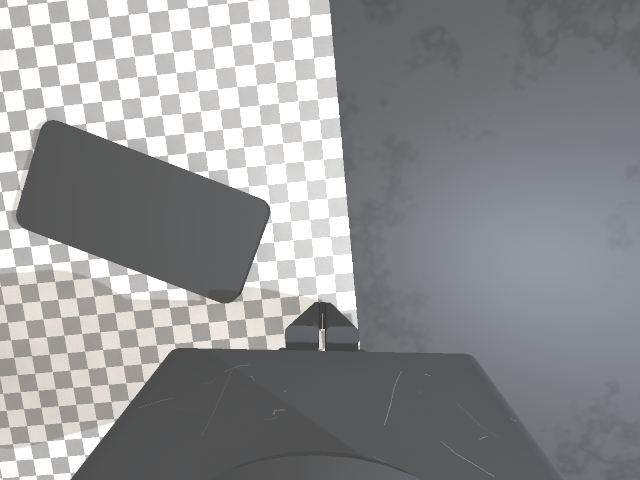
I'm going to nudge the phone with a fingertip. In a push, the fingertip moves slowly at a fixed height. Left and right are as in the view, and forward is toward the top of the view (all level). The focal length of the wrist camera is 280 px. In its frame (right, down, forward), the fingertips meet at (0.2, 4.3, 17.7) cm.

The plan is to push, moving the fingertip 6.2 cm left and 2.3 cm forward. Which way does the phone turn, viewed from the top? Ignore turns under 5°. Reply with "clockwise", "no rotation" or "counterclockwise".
no rotation

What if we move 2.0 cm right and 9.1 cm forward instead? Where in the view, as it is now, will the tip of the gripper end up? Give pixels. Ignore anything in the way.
(356, 159)

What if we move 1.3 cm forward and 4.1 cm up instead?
(322, 307)

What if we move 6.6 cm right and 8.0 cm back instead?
(424, 428)
